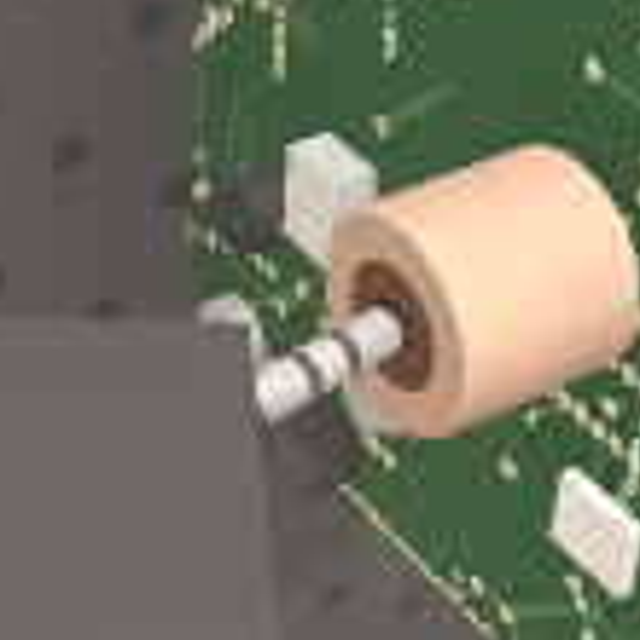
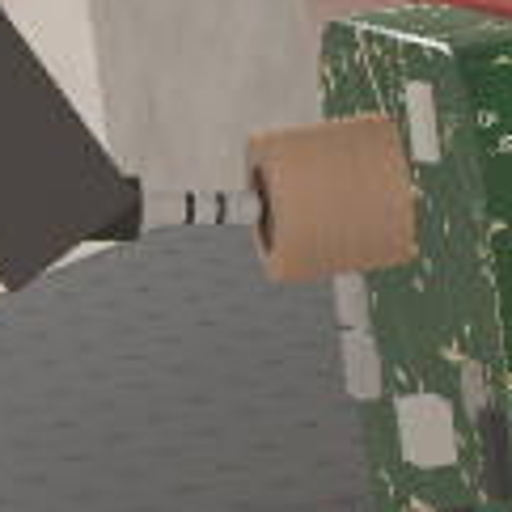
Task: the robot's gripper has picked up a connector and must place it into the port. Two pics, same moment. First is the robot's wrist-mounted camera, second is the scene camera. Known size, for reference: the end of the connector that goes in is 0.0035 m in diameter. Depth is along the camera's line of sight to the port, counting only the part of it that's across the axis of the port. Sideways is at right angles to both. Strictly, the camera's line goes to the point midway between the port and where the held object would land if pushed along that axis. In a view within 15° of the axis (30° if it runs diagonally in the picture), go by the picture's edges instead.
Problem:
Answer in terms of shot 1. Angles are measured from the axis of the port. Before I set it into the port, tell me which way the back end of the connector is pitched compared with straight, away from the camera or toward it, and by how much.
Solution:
Toward the camera by 6°

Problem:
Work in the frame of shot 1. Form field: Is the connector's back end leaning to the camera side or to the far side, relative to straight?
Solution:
The back end leans 6° to the camera side.

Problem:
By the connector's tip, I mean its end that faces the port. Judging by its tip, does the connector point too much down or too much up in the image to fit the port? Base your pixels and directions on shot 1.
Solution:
up

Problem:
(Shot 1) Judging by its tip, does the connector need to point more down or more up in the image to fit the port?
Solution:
down
